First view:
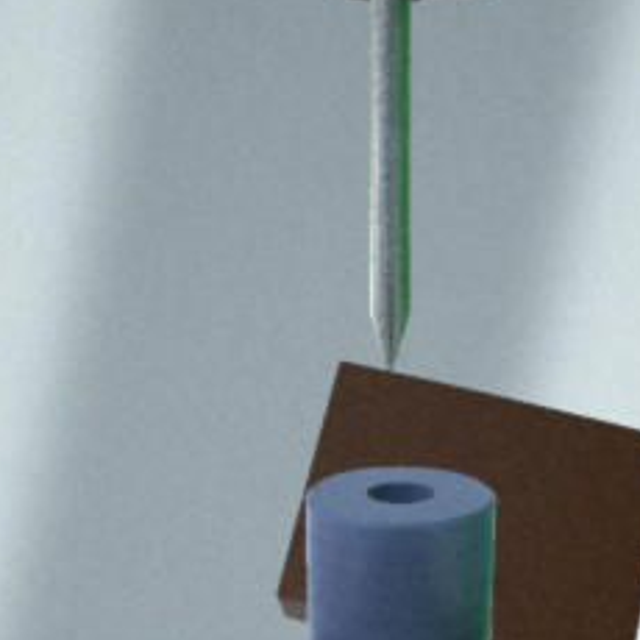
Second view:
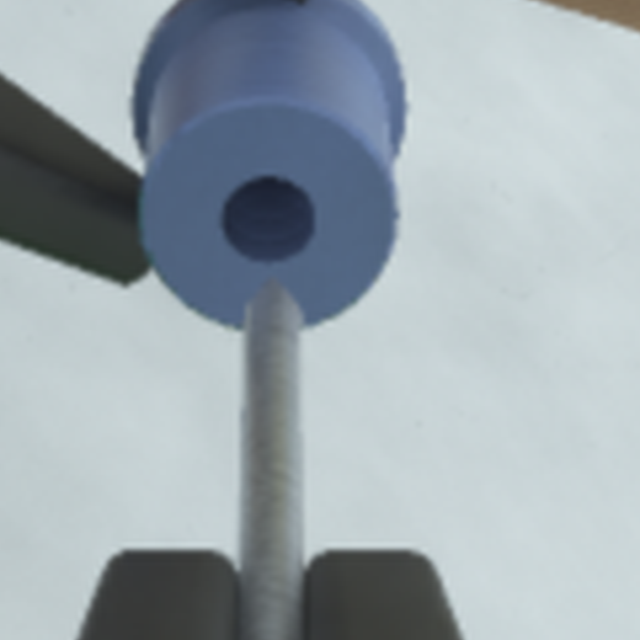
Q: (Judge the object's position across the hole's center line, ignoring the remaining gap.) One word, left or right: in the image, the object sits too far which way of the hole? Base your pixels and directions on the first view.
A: left
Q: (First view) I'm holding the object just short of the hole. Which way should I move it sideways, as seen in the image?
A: Right.
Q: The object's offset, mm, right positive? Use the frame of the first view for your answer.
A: -0.9 mm
